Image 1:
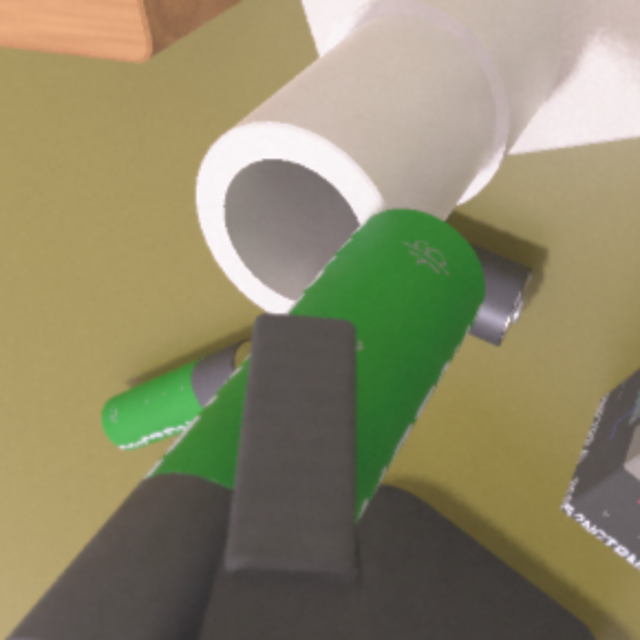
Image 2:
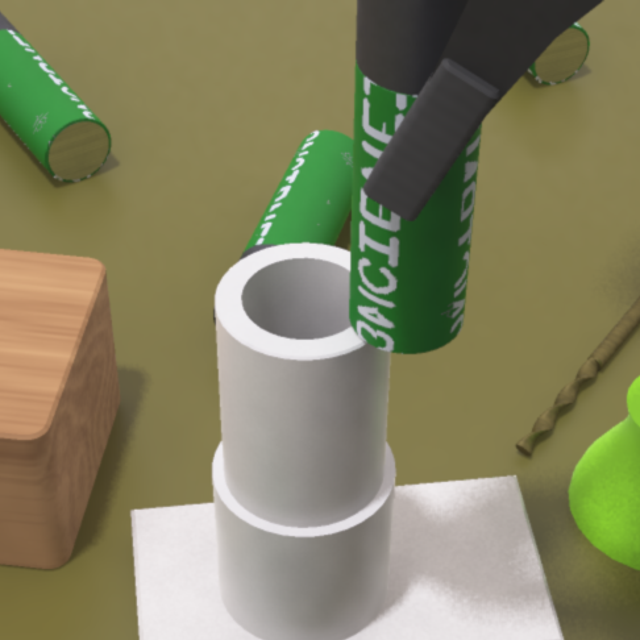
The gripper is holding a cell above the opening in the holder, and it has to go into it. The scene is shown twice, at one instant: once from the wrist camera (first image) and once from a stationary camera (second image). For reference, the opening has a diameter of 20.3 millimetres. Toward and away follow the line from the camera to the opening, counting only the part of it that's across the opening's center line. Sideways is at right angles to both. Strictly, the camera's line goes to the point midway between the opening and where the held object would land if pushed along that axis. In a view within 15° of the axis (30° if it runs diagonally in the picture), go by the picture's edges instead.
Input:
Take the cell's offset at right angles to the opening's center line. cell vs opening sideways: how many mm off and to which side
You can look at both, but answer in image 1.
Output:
14.8 mm, right
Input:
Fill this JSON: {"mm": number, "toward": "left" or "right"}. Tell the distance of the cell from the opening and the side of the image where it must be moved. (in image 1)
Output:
{"mm": 14.8, "toward": "left"}
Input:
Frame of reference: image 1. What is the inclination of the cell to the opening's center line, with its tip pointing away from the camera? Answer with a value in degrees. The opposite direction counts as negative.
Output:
0
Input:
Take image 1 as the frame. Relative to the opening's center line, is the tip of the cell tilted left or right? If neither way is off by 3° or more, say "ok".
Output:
ok
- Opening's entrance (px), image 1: (293, 236)
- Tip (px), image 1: (415, 276)
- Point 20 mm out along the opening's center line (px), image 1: (212, 322)
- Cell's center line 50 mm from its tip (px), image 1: (203, 574)
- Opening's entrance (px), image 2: (304, 297)
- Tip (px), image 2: (406, 317)
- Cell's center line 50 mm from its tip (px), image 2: (422, 40)
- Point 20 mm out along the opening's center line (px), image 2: (304, 196)
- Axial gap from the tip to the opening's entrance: 0.2 mm
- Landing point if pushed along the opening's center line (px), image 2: (406, 318)
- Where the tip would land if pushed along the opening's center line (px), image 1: (416, 275)
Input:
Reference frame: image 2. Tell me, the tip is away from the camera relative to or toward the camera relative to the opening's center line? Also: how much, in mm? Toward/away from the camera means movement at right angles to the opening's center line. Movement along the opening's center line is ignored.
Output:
Toward, 4.2 mm
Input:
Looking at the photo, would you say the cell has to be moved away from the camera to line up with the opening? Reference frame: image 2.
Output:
Yes
